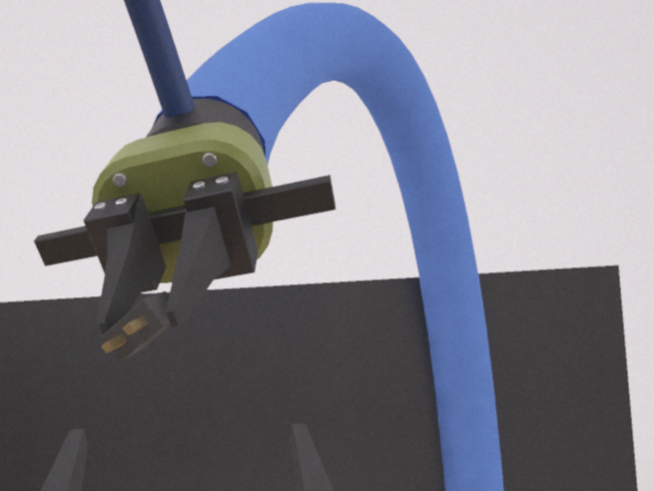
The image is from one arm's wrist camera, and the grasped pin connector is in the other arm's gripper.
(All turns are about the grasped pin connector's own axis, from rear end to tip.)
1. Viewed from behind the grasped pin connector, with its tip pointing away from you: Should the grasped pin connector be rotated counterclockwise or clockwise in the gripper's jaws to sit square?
Counterclockwise
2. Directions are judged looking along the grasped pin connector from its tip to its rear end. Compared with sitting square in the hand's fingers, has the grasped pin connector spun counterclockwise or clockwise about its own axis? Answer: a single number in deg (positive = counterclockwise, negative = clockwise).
+29
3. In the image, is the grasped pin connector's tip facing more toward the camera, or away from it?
Toward
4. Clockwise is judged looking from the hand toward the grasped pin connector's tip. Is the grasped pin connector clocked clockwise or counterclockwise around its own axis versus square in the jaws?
Clockwise
